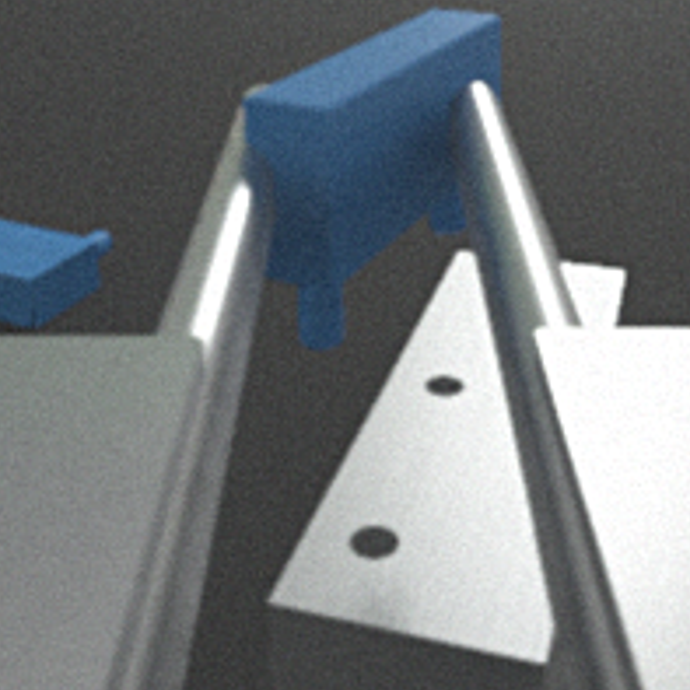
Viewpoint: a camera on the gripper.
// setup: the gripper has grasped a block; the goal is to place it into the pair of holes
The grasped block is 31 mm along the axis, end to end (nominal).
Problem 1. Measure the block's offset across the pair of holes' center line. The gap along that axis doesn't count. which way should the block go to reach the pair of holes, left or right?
right
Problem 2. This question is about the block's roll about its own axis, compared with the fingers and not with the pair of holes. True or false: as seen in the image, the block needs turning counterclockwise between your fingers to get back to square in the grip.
True
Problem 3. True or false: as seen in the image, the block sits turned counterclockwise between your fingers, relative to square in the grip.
False
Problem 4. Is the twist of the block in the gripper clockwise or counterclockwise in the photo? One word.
clockwise
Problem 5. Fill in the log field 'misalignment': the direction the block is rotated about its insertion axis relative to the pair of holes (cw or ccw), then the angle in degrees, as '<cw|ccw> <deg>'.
cw 10
